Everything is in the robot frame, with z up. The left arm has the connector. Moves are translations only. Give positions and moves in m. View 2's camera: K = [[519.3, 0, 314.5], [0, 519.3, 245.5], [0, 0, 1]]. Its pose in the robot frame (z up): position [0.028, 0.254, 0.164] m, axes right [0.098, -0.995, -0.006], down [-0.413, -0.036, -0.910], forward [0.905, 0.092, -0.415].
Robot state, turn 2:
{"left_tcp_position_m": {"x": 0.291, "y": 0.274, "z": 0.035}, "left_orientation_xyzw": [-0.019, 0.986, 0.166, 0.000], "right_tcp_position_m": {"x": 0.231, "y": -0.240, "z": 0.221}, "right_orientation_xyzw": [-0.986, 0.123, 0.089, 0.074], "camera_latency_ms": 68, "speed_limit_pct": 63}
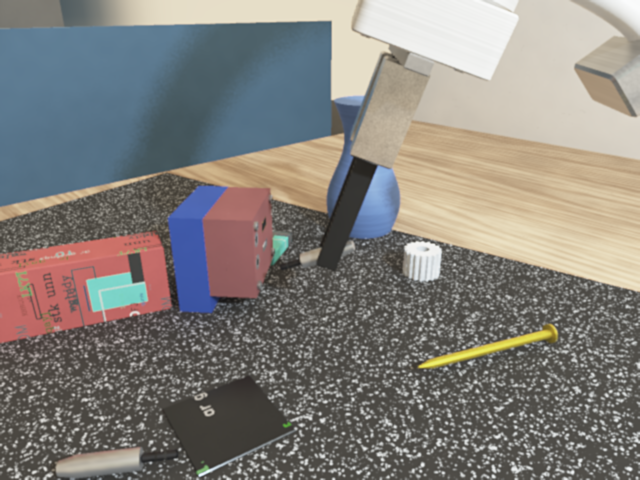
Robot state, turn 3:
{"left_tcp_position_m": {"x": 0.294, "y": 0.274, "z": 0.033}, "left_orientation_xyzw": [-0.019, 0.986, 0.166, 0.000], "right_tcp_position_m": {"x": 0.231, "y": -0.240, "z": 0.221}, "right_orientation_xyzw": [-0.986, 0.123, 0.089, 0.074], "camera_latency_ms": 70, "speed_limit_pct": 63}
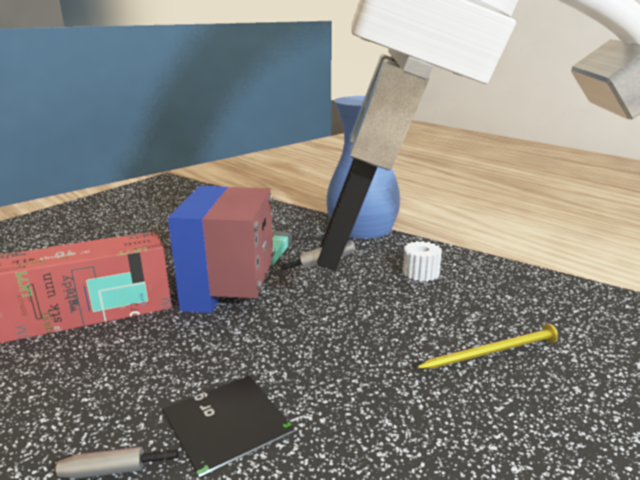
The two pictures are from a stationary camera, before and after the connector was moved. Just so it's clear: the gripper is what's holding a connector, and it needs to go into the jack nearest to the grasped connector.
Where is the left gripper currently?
{"x": 0.294, "y": 0.274, "z": 0.033}

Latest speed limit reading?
63%

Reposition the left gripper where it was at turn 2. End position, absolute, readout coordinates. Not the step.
{"x": 0.291, "y": 0.274, "z": 0.035}

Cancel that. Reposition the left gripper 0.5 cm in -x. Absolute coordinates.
{"x": 0.289, "y": 0.274, "z": 0.033}
